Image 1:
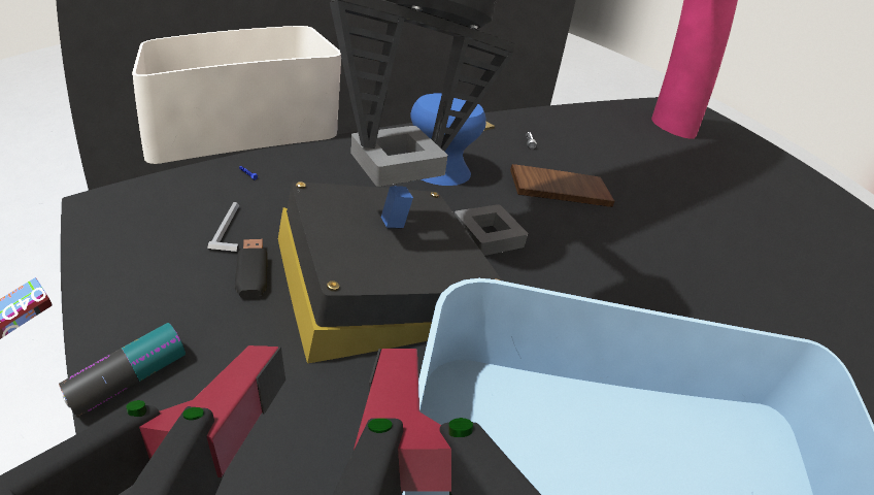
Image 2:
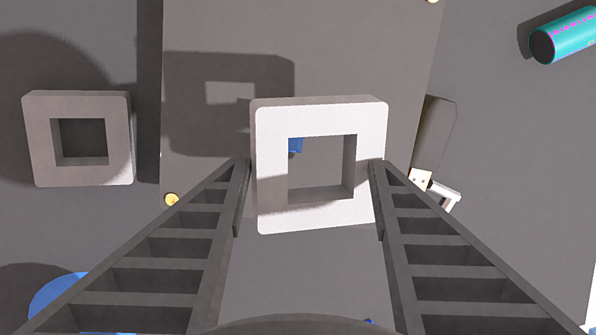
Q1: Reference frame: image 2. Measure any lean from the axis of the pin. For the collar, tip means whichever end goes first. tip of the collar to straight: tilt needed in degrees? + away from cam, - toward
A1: +2°
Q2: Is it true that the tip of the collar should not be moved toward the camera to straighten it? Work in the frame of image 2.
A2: Yes
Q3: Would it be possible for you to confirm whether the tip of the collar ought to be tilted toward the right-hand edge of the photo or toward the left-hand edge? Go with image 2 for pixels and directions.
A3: It ought to be tilted toward the right-hand edge.
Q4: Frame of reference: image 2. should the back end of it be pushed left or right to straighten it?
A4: left
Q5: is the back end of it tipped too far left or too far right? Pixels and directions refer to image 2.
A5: right
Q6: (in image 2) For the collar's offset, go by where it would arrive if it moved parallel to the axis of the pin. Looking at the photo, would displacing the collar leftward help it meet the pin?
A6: Yes
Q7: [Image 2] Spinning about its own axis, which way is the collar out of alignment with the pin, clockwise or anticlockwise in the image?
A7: It's out anticlockwise.
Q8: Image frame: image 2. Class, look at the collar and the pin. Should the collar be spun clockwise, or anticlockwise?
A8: clockwise
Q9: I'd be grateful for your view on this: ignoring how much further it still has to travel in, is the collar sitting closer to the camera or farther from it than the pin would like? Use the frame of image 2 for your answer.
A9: farther
